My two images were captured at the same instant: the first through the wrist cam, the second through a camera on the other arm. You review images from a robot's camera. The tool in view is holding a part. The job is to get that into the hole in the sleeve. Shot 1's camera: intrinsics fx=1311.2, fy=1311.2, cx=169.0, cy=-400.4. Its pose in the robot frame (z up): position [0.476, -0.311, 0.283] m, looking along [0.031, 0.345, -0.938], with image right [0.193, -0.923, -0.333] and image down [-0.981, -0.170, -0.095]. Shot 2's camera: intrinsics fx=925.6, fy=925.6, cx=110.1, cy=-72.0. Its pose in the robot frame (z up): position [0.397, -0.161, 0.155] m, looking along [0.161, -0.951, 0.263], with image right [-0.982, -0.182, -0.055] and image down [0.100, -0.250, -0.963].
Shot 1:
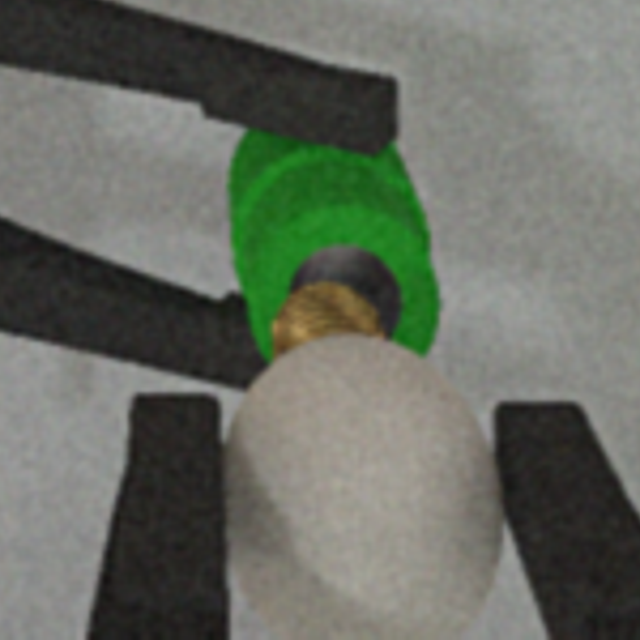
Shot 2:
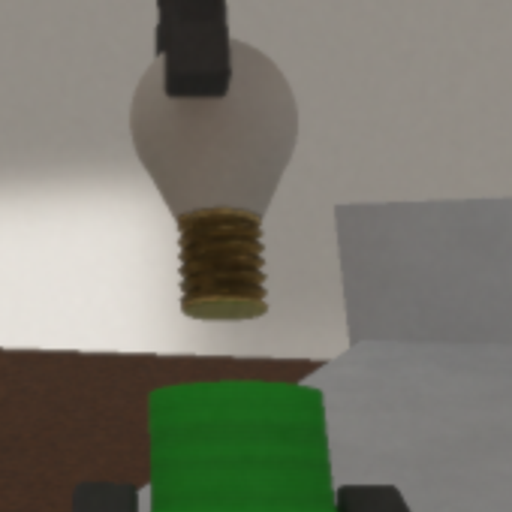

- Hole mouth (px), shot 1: (344, 303)
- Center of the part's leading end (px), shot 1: (326, 335)
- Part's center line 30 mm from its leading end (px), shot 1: (363, 522)
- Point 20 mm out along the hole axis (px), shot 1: (368, 404)
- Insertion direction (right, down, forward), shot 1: [0.01, 0.03, 1.00]
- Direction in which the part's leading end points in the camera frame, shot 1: [0.01, 0.03, 1.00]
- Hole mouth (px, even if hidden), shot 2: (235, 394)
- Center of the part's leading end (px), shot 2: (224, 312)
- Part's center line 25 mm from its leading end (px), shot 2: (213, 130)
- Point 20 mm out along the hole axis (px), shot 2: (225, 235)
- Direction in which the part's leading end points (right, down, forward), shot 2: [-0.01, 0.83, -0.56]
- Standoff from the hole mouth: 9.2 mm
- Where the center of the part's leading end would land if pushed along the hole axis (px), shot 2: (228, 390)
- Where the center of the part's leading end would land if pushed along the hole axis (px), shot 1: (317, 292)
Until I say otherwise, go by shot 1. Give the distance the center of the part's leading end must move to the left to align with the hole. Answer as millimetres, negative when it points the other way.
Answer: -2.7
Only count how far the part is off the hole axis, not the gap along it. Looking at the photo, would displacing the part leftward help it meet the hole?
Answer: No
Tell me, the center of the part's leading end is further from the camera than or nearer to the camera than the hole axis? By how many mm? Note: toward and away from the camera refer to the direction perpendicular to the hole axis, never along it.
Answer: Nearer, 1.8 mm
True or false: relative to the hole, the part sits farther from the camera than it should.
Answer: False
